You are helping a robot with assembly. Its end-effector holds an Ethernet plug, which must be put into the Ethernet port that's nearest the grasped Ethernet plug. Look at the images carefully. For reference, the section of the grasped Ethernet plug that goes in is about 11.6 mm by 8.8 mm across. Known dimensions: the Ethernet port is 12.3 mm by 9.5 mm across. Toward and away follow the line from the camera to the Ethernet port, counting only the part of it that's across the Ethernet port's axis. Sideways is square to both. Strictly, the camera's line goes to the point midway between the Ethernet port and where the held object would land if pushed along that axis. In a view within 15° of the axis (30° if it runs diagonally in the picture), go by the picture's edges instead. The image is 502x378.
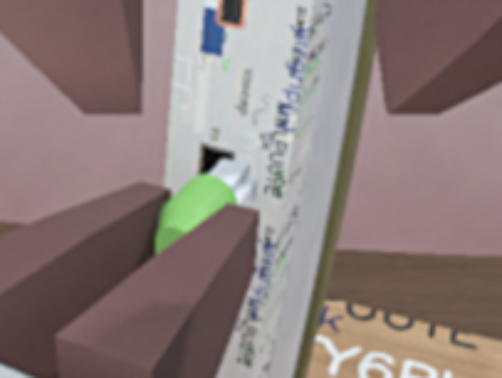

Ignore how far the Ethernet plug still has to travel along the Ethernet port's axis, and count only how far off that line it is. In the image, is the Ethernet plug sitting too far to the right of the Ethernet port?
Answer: Yes
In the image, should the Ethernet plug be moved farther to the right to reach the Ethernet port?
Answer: No
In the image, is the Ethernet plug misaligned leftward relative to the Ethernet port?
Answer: No
